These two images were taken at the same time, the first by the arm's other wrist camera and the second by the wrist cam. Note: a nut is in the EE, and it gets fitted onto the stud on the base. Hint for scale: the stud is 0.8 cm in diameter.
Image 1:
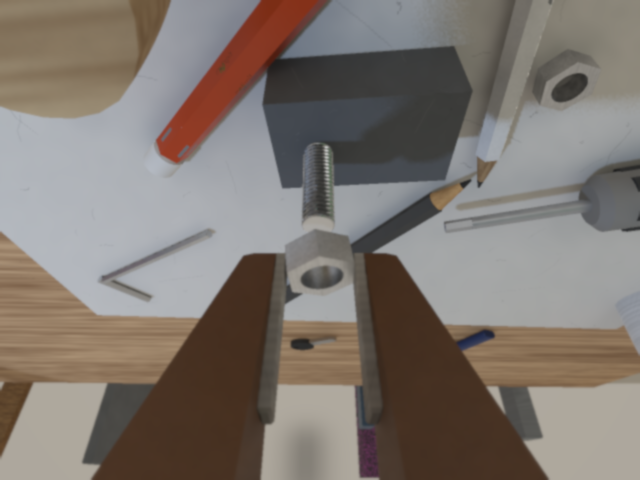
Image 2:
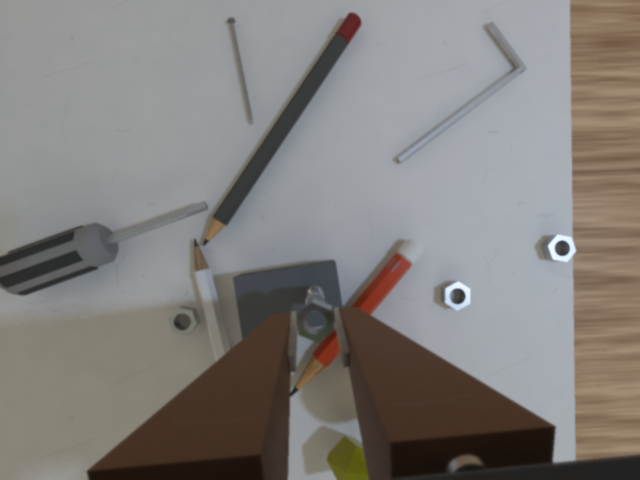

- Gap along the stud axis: 9.2 mm

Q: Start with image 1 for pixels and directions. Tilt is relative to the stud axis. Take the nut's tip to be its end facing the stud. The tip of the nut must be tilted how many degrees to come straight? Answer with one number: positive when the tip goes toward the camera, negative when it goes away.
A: +4°
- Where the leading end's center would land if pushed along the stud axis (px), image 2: [316, 312]
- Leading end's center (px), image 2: [316, 317]
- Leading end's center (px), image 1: [317, 250]

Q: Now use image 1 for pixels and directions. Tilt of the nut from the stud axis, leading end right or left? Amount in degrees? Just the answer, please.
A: 7° left

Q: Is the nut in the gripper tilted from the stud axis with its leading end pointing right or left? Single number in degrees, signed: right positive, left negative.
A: -7
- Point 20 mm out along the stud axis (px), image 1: [317, 306]

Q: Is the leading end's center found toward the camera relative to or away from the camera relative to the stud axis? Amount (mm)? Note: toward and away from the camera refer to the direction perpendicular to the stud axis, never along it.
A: 4.0 mm toward
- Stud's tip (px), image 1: [318, 226]
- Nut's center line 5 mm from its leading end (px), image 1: [320, 270]
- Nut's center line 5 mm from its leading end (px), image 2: [315, 321]
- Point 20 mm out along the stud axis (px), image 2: [316, 312]
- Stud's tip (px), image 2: [315, 302]
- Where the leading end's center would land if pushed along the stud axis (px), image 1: [318, 215]
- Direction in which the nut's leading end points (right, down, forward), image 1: [-0.12, -0.78, 0.61]

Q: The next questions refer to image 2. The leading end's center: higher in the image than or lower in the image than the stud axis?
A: Lower

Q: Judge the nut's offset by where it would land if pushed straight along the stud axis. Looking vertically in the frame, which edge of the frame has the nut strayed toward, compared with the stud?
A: The bottom edge
